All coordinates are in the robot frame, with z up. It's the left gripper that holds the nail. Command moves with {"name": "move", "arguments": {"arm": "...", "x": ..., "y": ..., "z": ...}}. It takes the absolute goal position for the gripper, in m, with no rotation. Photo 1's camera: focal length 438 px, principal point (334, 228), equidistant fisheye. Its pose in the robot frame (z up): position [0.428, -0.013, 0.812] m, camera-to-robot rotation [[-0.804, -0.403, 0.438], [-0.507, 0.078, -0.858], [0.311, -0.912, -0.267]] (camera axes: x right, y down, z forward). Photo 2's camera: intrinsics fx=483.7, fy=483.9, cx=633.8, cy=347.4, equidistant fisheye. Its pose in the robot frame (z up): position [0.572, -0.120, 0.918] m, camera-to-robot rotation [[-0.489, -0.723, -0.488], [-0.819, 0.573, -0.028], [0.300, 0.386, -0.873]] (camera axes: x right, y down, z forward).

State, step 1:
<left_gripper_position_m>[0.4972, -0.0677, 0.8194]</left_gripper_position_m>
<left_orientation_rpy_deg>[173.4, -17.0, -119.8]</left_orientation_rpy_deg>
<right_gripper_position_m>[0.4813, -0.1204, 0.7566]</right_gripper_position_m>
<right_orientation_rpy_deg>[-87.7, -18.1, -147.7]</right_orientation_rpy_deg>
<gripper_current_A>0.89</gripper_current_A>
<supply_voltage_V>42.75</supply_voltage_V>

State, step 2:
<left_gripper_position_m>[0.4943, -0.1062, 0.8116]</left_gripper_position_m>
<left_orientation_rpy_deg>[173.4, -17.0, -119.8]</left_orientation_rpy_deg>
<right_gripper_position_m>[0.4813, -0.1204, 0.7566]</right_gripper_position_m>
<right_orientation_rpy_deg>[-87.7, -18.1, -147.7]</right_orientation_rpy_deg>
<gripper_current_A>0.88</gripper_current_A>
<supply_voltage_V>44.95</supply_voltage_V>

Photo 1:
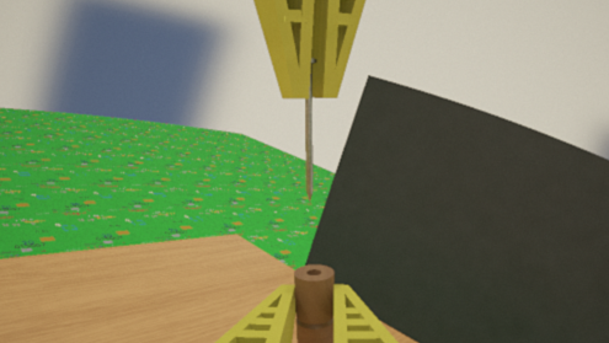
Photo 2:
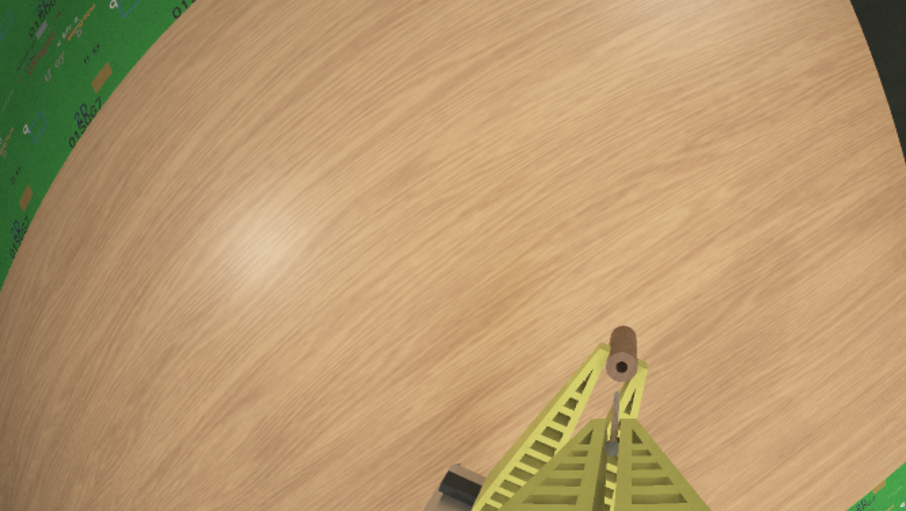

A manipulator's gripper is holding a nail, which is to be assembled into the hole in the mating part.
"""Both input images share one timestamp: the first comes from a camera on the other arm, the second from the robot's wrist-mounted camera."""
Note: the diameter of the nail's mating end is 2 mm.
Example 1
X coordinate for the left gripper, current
0.4943

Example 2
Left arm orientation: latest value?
[173.4, -17.0, -119.8]

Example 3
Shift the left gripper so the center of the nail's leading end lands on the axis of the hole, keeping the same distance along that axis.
{"name": "move", "arguments": {"arm": "left", "x": 0.4942, "y": -0.1073, "z": 0.8119}}

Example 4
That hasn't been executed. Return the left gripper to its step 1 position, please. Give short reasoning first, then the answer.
Now at [0.4943, -0.1062, 0.8116]
Move by [0.0029, 0.0385, 0.0078]
x: 0.4943 + 0.0029 = 0.4972
y: -0.1062 + 0.0385 = -0.0677
z: 0.8116 + 0.0078 = 0.8194
Answer: {"name": "move", "arguments": {"arm": "left", "x": 0.4972, "y": -0.0677, "z": 0.8194}}
